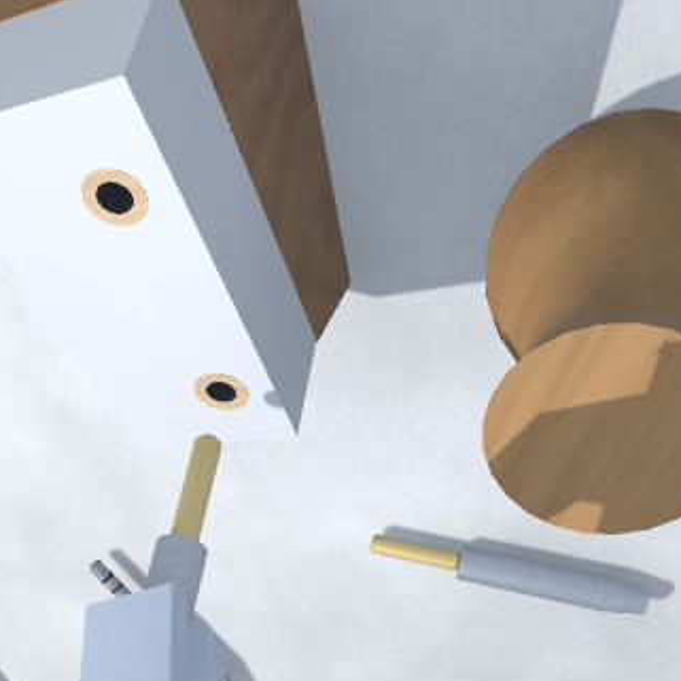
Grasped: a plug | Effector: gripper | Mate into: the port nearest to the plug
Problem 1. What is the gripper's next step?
It's lined up and straight, so guide it straight in.
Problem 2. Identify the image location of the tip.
(209, 440)
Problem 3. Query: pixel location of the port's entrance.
(221, 392)
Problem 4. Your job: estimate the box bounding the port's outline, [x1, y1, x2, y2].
[206, 381, 236, 402]
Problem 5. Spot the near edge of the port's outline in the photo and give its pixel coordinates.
(223, 382)
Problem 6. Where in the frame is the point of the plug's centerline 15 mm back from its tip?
(186, 529)
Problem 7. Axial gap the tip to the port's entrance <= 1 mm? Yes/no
No
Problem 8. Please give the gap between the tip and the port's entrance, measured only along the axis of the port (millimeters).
8.8
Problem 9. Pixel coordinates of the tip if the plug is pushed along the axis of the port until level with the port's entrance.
(221, 391)
